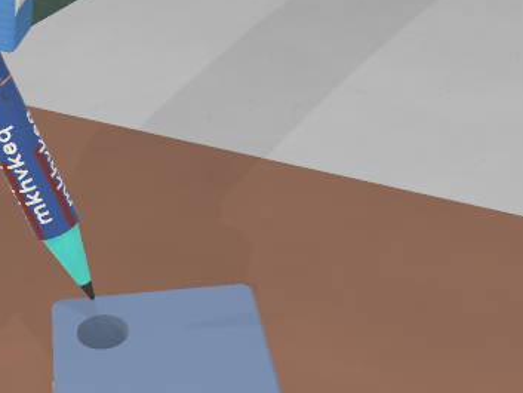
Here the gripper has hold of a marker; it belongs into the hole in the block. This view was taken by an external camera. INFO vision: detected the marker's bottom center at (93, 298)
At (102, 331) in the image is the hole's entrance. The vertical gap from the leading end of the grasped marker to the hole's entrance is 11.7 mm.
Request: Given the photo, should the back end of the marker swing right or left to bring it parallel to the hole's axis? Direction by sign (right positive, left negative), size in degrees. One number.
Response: 18.5
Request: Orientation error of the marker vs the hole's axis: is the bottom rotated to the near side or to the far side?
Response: Near side
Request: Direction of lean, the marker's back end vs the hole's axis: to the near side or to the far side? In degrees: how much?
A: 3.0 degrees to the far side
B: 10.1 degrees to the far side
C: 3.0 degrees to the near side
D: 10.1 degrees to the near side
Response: B
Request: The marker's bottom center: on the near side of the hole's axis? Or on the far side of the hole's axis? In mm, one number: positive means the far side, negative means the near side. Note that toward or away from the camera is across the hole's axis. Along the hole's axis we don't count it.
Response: 0.1
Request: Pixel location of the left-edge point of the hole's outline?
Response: (76, 334)
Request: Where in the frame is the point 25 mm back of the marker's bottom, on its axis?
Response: (54, 220)
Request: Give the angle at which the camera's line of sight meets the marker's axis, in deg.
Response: 62.7 degrees
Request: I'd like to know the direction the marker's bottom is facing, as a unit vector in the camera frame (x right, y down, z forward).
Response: [0.42, 0.79, 0.44]
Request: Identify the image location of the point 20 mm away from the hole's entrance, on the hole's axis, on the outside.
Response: (97, 274)
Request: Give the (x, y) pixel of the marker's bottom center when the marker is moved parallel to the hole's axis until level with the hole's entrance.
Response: (96, 331)
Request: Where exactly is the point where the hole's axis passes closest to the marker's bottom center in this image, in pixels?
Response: (99, 298)
